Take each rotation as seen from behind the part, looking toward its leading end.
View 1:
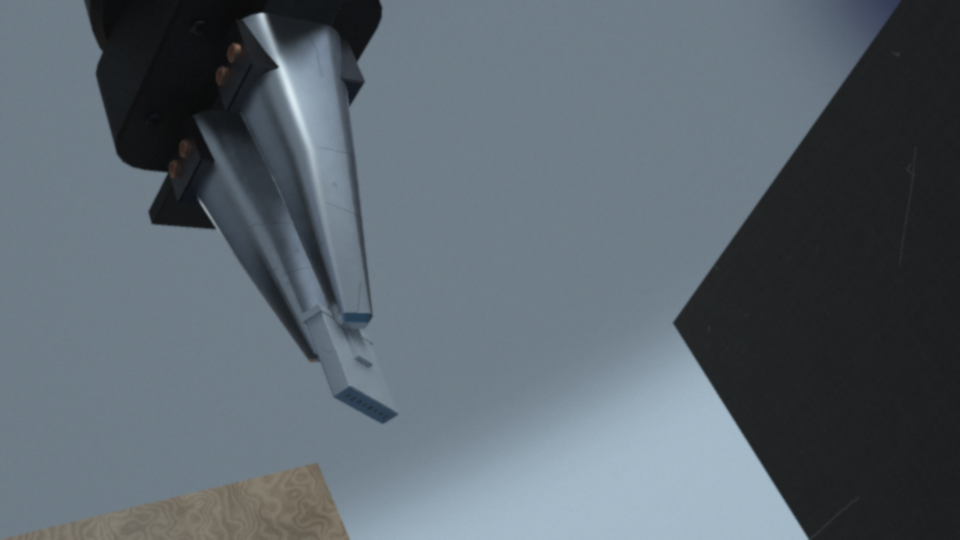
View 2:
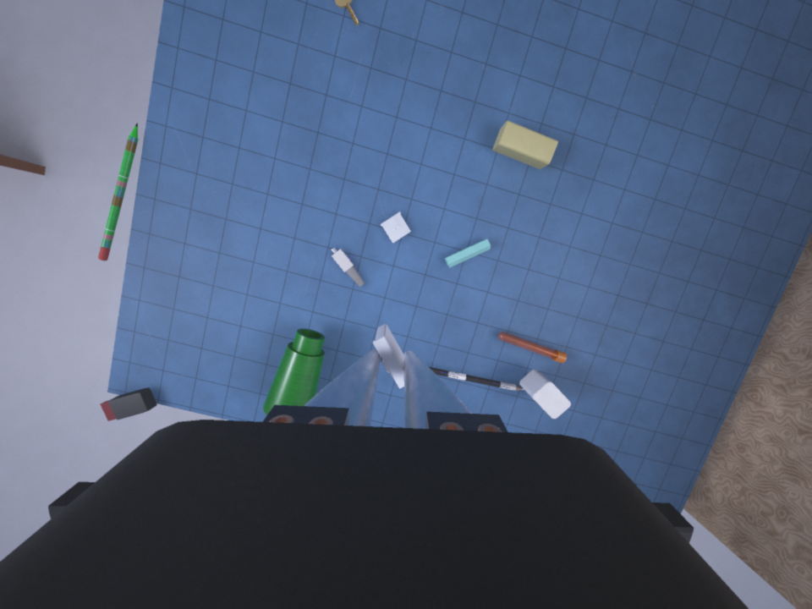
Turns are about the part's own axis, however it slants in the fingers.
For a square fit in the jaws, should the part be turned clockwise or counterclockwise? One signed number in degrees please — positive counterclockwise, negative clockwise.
-31

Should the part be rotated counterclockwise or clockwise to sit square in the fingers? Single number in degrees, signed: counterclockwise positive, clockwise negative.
-31
